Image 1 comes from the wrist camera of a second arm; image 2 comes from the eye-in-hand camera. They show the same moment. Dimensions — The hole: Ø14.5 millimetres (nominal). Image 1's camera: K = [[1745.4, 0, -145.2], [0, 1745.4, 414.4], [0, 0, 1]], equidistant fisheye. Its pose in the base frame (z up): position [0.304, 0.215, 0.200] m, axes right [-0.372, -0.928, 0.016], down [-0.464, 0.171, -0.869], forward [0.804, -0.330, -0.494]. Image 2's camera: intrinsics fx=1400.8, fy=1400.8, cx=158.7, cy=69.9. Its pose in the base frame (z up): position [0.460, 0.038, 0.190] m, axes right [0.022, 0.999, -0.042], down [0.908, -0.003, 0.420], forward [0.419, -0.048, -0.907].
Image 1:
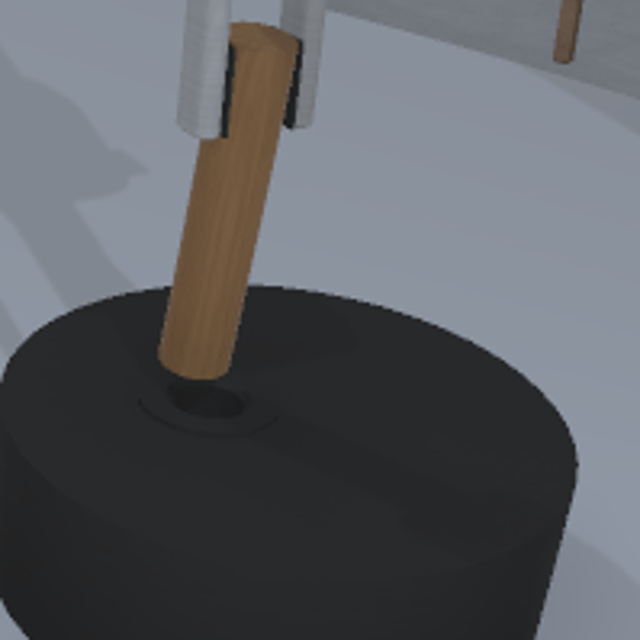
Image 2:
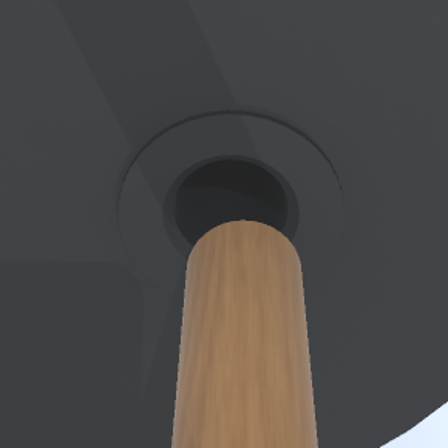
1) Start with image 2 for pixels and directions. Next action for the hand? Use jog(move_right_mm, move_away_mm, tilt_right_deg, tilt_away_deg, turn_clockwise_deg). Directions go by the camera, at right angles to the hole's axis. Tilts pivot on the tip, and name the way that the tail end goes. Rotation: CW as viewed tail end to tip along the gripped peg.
jog(-1.5, -4.5, 1, 7, 0)
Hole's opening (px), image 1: x=209, y=396
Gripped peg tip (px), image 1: x=193, y=359
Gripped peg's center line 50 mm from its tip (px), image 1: x=241, y=130
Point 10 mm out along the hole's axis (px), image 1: x=214, y=351
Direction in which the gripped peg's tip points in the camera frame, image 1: [-0.07, 0.81, 0.58]
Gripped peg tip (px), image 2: x=243, y=273
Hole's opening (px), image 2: x=230, y=215
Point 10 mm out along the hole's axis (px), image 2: x=231, y=258
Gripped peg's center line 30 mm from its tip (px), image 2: x=244, y=402
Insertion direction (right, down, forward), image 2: [0.04, -0.42, 0.91]
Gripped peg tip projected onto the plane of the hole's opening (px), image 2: x=243, y=245
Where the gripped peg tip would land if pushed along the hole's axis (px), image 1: x=190, y=387
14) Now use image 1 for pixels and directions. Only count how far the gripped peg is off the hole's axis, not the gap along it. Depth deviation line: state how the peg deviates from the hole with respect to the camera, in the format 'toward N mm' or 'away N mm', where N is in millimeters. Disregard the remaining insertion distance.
away 2.8 mm
